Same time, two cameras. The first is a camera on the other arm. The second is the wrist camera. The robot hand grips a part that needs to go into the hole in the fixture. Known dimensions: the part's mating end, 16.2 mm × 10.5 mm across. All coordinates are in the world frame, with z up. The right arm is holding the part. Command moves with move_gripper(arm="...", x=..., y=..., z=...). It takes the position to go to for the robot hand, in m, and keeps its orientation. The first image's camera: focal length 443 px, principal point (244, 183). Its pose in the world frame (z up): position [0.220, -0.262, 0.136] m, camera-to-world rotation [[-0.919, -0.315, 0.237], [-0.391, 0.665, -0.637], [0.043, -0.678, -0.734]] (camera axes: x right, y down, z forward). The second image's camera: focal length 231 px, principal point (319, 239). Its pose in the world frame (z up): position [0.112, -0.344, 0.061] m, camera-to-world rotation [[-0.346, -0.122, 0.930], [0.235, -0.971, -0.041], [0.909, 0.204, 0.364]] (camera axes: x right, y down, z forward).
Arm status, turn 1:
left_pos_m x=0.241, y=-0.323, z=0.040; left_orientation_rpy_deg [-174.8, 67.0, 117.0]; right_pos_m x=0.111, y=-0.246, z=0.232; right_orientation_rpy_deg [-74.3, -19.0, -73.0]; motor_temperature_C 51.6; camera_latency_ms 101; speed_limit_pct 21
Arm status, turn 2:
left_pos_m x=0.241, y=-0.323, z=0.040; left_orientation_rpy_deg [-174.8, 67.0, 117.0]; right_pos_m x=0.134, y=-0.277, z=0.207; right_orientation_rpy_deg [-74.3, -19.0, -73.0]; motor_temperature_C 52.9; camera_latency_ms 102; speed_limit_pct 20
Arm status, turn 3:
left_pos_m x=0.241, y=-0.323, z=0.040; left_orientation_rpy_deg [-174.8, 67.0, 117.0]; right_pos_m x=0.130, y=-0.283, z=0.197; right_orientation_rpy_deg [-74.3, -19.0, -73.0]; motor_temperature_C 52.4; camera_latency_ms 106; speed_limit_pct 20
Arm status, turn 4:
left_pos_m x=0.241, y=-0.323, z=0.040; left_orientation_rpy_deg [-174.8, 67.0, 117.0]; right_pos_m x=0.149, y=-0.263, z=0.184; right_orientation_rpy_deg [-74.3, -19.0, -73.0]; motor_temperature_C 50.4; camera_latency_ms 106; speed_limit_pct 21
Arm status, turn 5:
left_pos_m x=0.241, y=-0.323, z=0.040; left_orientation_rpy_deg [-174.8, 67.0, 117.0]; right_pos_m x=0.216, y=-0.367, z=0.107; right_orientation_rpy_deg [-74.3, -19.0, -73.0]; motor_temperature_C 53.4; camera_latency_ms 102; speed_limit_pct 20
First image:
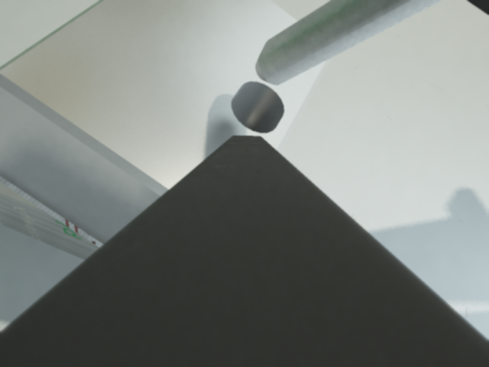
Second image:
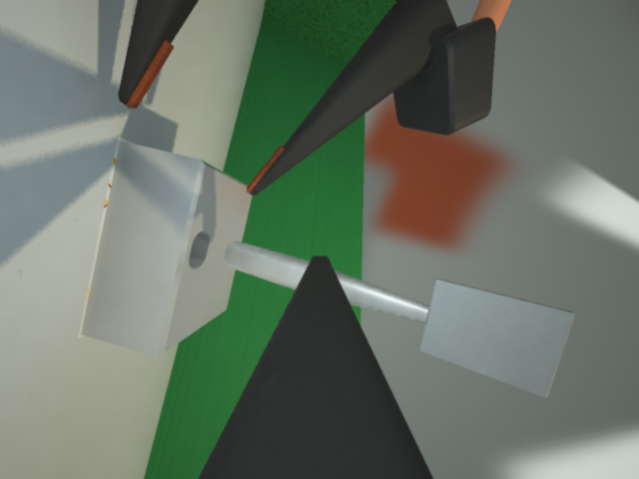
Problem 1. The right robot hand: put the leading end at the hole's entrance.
move_gripper(arm="right", x=0.217, y=-0.369, z=0.091)
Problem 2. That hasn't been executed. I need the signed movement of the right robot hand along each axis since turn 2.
x=0.082, y=-0.090, z=-0.100
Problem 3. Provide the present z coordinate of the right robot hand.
0.107
